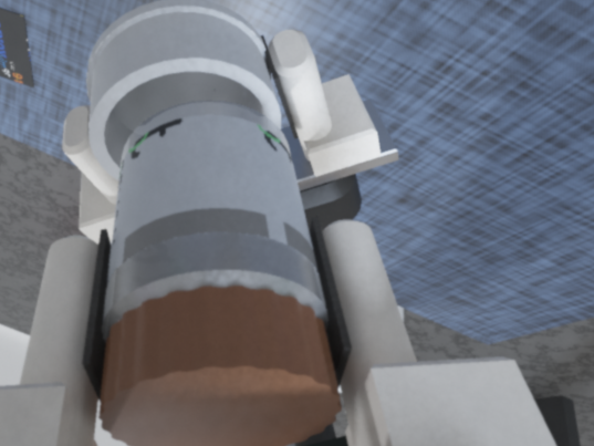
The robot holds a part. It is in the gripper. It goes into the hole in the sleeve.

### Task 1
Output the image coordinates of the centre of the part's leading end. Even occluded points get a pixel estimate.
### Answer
(205, 160)
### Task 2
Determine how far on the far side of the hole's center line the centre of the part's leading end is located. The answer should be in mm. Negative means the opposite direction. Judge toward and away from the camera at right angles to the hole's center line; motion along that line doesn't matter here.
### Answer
-3.8
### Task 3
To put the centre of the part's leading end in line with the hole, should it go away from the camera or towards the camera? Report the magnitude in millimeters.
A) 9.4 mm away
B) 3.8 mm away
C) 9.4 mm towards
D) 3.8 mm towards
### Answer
B
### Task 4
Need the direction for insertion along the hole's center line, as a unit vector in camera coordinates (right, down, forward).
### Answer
[-0.11, -0.70, 0.70]
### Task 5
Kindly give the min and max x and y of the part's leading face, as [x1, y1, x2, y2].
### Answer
[130, 101, 279, 208]
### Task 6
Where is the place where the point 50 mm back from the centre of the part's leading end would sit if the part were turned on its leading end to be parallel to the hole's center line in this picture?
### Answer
(239, 377)
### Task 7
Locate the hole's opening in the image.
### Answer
(186, 136)
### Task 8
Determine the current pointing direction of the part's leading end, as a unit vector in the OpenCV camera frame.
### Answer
[-0.04, -0.67, 0.74]
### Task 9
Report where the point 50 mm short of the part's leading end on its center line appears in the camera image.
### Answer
(218, 373)
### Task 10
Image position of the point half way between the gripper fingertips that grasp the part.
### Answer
(211, 251)
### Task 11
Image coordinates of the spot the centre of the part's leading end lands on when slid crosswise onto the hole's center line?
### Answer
(191, 172)
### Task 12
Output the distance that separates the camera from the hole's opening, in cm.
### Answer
13.4 cm
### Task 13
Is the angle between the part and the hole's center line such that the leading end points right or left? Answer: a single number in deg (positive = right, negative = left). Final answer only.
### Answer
4
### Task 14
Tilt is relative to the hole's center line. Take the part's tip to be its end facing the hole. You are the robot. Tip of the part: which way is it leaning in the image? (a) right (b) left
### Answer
a
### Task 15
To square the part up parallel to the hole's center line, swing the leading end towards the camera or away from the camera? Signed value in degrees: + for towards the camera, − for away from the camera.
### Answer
3
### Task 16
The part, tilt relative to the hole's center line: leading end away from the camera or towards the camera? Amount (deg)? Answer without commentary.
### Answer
away, 3°
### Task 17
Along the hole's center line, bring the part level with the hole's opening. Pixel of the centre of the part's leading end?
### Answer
(200, 123)
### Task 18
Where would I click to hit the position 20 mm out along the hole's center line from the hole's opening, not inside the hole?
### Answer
(194, 196)
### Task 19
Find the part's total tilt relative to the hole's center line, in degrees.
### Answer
5°
